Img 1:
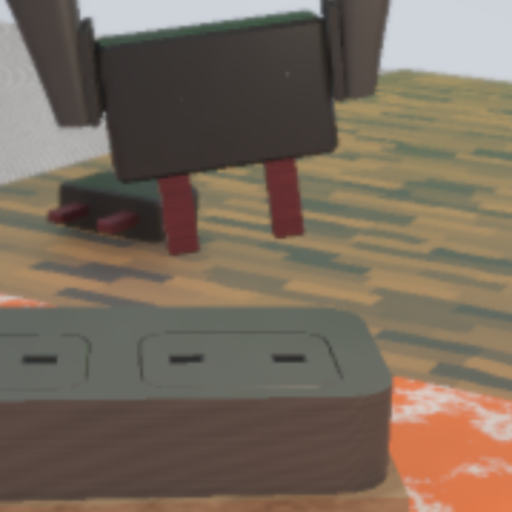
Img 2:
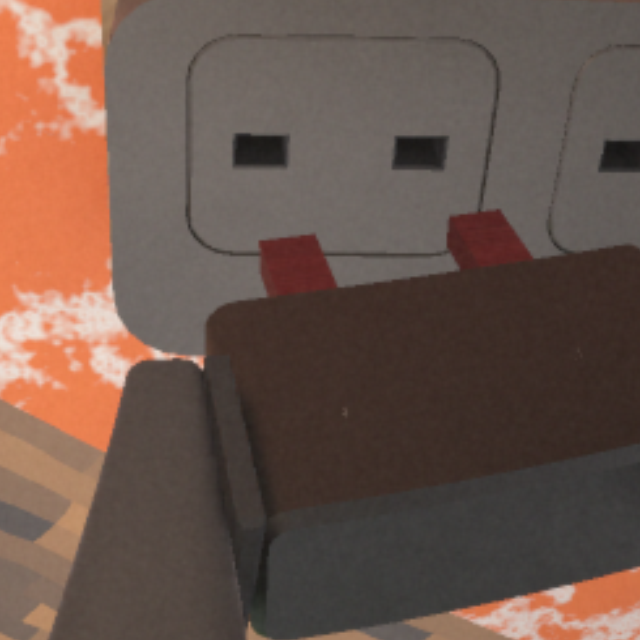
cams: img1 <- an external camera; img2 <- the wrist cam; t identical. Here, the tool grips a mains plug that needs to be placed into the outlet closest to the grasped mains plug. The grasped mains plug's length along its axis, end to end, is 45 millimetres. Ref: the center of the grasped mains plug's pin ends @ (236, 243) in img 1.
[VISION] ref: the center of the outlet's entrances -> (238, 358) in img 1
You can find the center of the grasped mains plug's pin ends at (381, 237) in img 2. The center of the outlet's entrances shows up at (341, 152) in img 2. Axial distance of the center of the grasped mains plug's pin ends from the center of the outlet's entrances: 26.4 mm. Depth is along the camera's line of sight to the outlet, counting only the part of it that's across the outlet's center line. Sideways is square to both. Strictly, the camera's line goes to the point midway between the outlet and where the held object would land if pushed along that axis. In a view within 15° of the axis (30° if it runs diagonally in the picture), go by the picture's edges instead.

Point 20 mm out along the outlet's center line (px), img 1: (240, 269)
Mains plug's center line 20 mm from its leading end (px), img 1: (224, 149)
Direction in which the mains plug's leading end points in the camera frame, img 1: [0.10, 0.95, 0.28]
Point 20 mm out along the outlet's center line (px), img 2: (359, 232)
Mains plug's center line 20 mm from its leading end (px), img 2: (438, 350)
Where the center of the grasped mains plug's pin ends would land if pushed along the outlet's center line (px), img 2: (352, 129)
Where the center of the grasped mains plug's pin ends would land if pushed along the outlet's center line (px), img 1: (233, 364)

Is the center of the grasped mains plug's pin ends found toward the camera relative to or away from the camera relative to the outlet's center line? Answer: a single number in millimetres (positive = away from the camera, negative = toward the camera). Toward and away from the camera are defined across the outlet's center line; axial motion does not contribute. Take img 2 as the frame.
-2.9

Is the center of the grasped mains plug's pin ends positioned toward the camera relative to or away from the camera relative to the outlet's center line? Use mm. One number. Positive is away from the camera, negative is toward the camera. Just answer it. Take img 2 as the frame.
-2.9

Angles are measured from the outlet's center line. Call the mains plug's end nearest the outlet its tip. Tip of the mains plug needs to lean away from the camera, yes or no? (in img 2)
Yes

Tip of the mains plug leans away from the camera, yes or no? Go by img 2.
No

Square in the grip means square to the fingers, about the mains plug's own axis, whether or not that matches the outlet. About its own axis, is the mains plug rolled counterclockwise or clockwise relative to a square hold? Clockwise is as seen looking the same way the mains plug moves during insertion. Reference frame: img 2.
Counterclockwise

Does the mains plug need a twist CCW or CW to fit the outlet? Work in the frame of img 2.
It needs a 3° twist CW.

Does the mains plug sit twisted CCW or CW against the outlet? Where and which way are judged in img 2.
It sits twisted 3° CCW.

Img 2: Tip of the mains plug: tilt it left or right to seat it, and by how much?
Right by 8°

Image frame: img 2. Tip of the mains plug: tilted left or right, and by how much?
Left by 8°
